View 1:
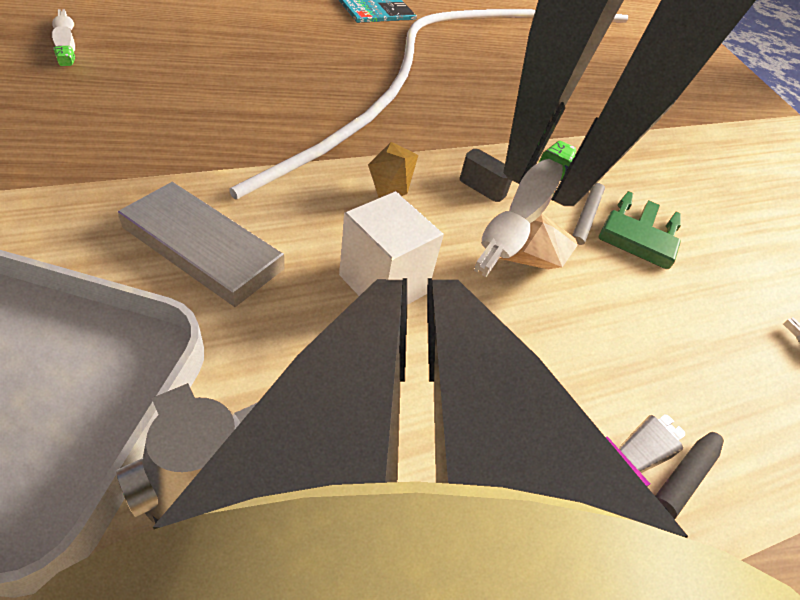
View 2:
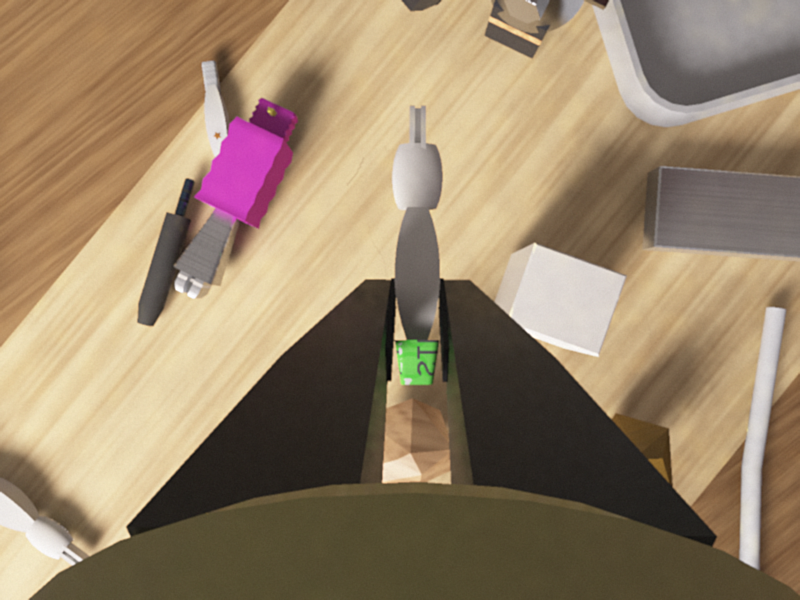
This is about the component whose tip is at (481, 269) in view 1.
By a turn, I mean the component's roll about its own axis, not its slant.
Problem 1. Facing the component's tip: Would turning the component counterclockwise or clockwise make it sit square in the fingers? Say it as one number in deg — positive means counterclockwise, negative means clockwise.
0
